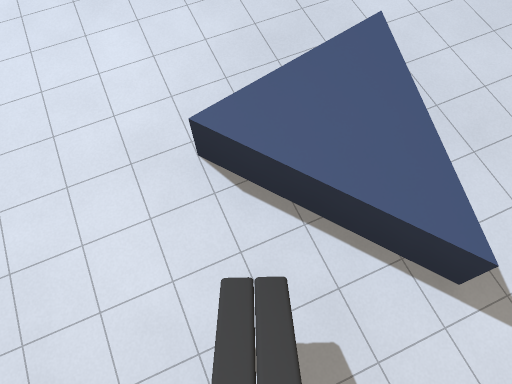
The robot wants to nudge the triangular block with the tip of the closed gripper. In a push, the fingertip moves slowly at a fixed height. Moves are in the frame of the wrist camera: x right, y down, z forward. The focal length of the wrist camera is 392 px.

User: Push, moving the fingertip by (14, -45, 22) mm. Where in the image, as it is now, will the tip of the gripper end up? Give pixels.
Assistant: (299, 134)

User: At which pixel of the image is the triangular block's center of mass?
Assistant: (342, 137)

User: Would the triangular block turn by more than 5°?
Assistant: Yes

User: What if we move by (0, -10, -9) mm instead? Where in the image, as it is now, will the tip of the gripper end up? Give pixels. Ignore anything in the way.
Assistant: (254, 270)

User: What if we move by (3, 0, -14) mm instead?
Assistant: (269, 319)

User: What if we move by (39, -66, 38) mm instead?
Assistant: (366, 80)
